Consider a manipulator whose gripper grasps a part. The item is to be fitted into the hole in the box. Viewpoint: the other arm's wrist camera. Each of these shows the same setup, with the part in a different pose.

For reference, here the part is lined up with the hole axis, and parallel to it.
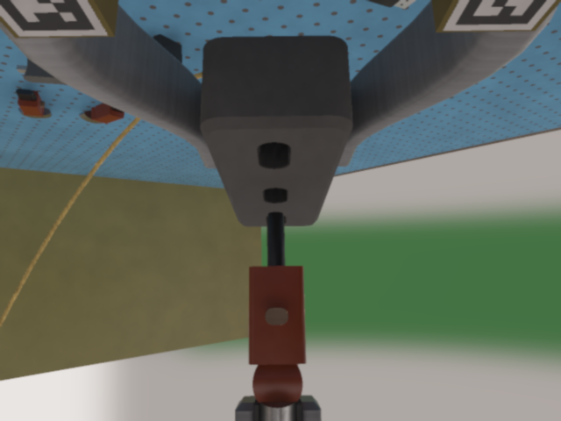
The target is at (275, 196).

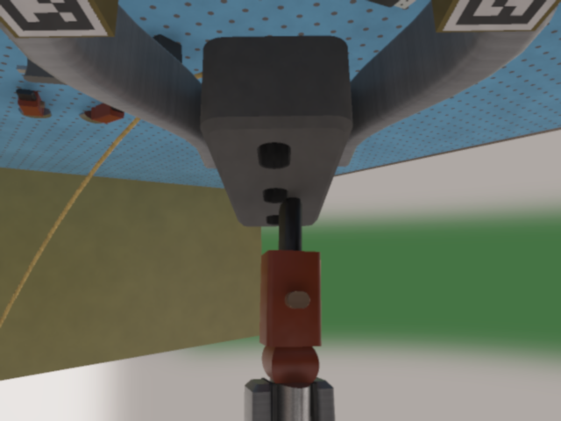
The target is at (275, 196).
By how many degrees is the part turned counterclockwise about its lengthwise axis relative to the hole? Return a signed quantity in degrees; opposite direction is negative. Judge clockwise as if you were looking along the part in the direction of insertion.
-11
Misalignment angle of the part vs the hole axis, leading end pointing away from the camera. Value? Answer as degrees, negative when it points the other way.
-2
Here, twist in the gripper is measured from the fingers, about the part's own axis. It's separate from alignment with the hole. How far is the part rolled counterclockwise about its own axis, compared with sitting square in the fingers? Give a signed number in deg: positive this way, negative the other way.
3
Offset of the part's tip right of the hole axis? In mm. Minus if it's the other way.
5.3
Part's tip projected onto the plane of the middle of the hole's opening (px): (289, 195)
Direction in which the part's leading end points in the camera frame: [0.01, -0.97, 0.23]

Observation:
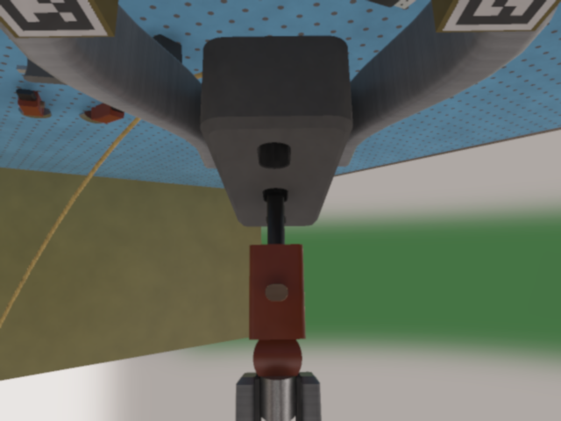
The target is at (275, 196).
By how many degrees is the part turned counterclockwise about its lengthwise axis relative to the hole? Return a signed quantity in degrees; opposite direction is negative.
0
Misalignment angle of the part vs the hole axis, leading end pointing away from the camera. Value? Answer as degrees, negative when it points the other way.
0
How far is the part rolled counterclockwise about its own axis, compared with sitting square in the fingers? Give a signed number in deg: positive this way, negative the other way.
0
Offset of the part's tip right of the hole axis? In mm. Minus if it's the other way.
0.0
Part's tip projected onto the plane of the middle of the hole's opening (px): (275, 196)
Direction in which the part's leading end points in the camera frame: [-0.01, -0.97, 0.26]

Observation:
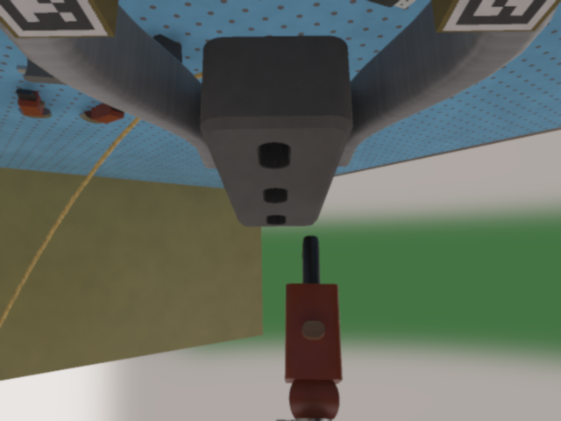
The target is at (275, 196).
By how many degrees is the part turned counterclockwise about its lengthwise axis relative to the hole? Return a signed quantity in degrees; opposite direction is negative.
2
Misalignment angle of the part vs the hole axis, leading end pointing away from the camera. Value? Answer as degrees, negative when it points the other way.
12
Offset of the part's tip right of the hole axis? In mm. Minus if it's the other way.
12.6
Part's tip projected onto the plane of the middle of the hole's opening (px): (309, 204)
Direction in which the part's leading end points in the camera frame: [0.02, -0.89, 0.45]
